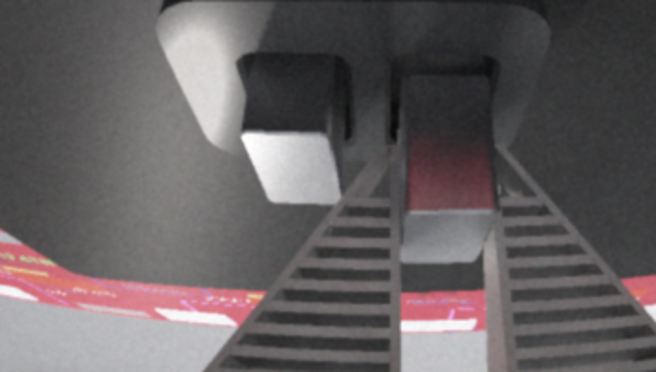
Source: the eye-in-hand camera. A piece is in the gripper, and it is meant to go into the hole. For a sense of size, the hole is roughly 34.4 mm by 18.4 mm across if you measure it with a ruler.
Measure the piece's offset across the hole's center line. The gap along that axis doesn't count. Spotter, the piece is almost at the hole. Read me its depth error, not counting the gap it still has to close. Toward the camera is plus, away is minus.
+1.2 mm

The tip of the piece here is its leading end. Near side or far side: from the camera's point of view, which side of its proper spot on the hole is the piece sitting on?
Near side

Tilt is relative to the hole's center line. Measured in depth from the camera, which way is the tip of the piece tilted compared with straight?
Toward the camera
